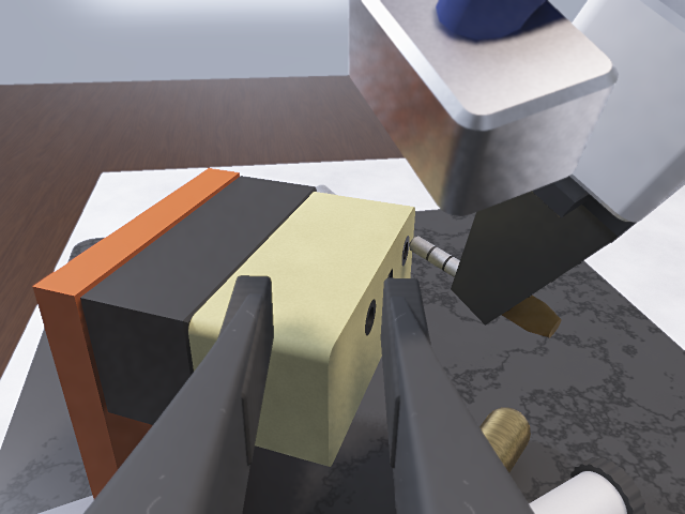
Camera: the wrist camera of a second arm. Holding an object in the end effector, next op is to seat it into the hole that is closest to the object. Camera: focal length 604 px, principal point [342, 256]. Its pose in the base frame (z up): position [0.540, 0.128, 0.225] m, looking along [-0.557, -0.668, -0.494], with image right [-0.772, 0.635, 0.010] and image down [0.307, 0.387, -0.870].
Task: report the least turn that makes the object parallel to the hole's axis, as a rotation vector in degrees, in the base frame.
[8, 5, 24]
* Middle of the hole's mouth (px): [405, 250]

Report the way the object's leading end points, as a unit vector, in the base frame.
[0.13, -0.98, 0.17]
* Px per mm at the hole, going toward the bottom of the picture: 2.6
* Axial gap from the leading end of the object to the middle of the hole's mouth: 2.6 mm
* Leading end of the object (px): [412, 242]

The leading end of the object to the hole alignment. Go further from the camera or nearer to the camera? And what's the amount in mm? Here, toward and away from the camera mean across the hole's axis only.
Can't tell exactly from this view: somewhere between 2.0 mm nearer and 8.0 mm further. I'd look again from closer, or from another side.
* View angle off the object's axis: 65°
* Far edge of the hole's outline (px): [407, 251]

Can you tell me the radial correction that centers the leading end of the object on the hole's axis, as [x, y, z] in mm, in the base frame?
[0.1, 0.1, -4.2]
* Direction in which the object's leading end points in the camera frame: [-0.72, -0.48, 0.50]

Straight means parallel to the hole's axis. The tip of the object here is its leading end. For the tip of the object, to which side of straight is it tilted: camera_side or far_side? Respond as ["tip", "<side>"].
["tip", "far_side"]

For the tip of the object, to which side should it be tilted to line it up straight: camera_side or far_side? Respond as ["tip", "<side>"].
["tip", "camera_side"]
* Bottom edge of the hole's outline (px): [404, 259]
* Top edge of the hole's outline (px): [407, 241]
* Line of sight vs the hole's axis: 80°
